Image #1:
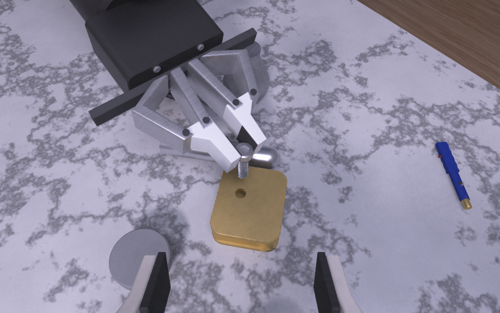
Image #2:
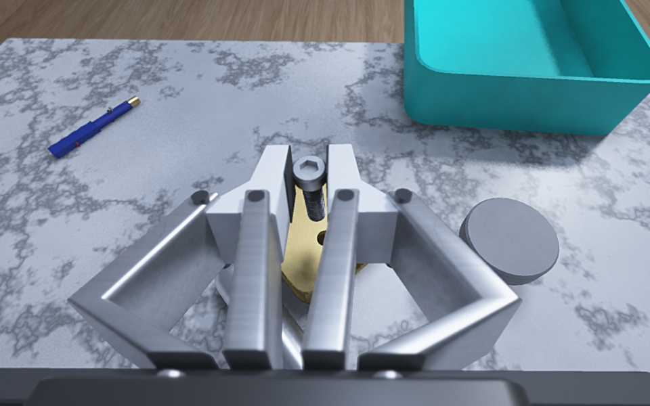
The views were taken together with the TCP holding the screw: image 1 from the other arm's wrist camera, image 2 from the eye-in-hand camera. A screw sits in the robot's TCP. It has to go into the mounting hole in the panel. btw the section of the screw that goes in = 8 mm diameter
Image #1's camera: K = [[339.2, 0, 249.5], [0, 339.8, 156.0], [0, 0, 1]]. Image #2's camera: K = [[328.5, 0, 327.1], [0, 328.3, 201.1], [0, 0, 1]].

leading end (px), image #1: (242, 174)
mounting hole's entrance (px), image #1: (240, 193)
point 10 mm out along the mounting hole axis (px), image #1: (240, 187)
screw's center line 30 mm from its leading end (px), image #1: (244, 150)
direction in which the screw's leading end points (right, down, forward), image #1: [-0.05, 0.56, 0.83]
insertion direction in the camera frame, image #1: [-0.01, 0.56, 0.83]
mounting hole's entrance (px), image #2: (325, 238)
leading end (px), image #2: (316, 214)
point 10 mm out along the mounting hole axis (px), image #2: (324, 228)
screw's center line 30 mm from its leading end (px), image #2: (309, 169)
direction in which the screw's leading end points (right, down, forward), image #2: [0.06, 0.55, 0.83]
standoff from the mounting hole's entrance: 25.1 mm
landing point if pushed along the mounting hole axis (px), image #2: (319, 239)
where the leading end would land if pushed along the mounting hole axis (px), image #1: (242, 190)

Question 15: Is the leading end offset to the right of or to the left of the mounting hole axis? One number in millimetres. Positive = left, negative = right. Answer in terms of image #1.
-1.8

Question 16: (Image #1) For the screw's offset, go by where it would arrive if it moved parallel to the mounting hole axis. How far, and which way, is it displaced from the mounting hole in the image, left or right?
1.8 mm right

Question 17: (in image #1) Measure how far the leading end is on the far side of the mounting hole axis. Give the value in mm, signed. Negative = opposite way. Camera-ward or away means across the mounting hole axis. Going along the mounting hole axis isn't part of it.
2.3
